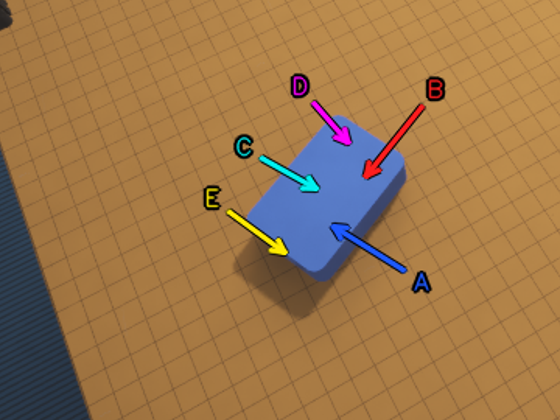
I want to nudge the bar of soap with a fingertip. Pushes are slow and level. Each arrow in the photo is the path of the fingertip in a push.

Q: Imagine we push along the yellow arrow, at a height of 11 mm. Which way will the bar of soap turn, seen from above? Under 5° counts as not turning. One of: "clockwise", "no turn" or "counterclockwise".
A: counterclockwise

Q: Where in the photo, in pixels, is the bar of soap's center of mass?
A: (330, 196)

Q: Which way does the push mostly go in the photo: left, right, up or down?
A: right

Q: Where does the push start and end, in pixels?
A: From (229, 211) to (284, 252)
